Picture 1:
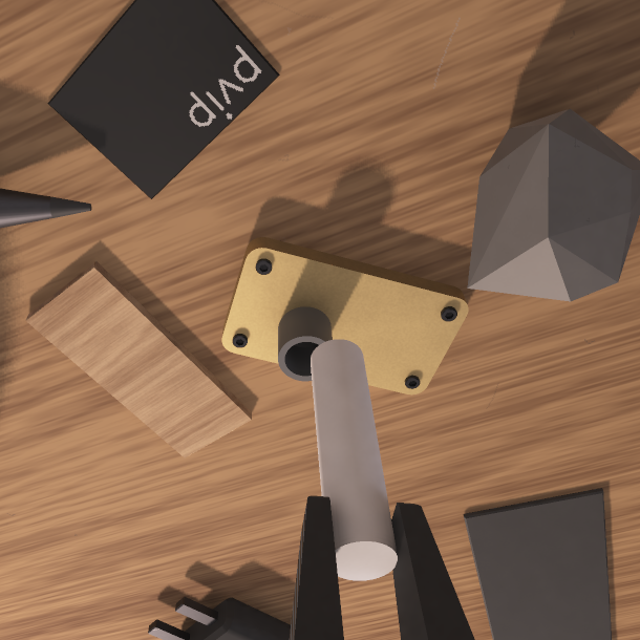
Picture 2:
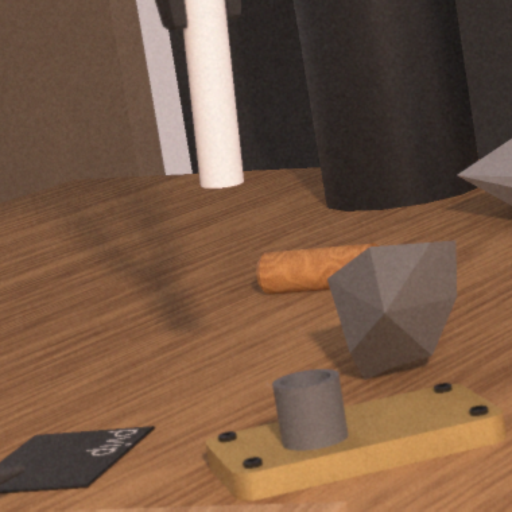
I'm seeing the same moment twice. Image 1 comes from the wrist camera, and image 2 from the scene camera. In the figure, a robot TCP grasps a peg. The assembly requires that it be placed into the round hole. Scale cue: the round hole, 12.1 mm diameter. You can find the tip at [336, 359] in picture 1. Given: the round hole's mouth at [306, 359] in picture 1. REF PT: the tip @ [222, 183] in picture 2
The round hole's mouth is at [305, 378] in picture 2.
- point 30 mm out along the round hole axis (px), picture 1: [309, 430]
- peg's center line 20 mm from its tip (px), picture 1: [345, 430]
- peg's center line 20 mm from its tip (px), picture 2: [213, 104]
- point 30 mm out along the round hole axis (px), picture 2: [285, 255]
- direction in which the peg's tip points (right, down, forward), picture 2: [0.09, 0.97, 0.20]
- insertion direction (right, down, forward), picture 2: [0.15, 0.98, 0.15]
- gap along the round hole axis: 44.9 mm
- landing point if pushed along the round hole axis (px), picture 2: [250, 357]
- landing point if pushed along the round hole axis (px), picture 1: [325, 254]

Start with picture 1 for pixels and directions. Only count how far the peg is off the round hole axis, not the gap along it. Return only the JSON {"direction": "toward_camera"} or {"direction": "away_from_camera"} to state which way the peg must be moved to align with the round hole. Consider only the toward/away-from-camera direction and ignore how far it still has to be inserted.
{"direction": "away_from_camera"}

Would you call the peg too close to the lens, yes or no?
Yes

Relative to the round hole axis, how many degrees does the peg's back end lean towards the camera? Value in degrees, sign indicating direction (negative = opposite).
-4

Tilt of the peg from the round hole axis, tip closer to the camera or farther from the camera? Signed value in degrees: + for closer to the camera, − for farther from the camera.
+4

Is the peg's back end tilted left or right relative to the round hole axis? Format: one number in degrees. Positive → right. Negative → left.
+1

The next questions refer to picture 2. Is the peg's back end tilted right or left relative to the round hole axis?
right

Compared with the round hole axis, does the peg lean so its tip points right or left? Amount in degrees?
3 degrees left
